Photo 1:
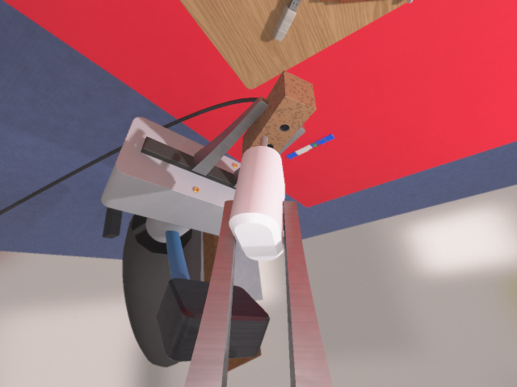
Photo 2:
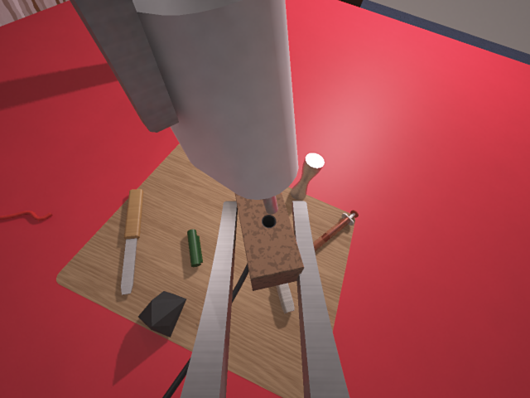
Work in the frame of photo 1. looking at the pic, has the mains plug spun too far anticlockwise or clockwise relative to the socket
anticlockwise
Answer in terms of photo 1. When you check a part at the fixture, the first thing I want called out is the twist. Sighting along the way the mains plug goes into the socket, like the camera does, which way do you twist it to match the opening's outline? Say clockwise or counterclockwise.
clockwise
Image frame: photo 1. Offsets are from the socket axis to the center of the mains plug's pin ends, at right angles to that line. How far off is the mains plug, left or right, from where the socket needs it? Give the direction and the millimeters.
6.0 mm left
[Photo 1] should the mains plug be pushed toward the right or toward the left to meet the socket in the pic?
toward the right
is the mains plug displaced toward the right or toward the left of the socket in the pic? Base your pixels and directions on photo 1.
toward the left
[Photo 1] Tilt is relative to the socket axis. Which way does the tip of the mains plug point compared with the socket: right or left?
Right
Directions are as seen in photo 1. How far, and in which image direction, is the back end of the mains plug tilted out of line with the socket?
4° to the left
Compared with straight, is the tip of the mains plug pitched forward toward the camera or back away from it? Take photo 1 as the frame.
The tip is pitched back away from the camera.
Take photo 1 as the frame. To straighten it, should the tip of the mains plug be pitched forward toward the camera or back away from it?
The tip should be pitched forward toward the camera.
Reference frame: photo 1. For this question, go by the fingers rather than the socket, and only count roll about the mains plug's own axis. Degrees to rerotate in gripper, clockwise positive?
+10°
